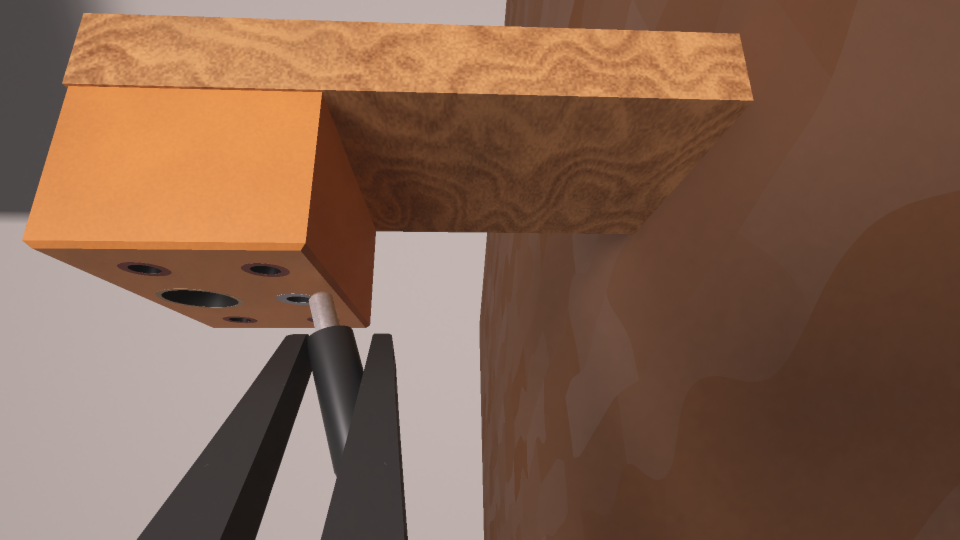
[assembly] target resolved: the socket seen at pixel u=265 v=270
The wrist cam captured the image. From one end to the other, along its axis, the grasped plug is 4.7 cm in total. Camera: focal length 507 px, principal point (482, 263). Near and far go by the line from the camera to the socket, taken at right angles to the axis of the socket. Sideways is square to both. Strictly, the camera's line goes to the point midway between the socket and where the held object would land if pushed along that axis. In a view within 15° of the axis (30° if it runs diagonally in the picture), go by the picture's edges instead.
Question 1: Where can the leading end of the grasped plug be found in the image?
(320, 295)
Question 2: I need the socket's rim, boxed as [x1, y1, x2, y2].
[250, 265, 281, 274]
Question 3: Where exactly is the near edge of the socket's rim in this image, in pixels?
(265, 265)
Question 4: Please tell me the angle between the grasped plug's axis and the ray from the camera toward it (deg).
61°
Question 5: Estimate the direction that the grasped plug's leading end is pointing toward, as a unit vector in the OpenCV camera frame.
[-0.35, -0.82, 0.45]
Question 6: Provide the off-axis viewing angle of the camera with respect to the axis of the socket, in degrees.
73°
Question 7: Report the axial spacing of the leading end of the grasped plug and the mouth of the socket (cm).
0.24 cm
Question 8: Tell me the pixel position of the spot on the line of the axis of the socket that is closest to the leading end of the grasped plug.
(264, 280)
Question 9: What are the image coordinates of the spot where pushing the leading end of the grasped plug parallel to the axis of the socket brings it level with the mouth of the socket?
(320, 285)
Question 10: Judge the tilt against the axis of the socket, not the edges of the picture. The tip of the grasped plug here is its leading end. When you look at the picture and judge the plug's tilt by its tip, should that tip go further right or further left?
The tip should go further right.
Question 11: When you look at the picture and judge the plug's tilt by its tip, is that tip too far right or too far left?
The tip is too far left.
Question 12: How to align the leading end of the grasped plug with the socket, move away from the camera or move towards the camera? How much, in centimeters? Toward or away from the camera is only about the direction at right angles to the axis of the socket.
towards, 0.88 cm
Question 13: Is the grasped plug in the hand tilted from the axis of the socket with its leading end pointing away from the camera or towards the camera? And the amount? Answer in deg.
away, 17°
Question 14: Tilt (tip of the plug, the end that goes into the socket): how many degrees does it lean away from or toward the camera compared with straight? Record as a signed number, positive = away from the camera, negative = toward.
17°
